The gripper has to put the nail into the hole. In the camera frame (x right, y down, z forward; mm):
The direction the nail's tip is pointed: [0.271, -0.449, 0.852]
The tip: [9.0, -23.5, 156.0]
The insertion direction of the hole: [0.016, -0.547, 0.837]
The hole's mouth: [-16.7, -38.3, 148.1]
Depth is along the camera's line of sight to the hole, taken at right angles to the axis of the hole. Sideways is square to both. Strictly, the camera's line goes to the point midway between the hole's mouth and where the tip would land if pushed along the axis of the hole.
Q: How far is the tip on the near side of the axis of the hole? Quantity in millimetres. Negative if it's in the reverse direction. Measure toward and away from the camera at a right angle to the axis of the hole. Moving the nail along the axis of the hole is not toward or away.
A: -13.9
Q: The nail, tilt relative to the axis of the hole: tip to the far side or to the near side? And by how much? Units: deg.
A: 4 degrees to the far side
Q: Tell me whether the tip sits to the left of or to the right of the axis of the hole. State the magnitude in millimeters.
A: 27.4 mm right
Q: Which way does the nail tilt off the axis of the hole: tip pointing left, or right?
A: Right
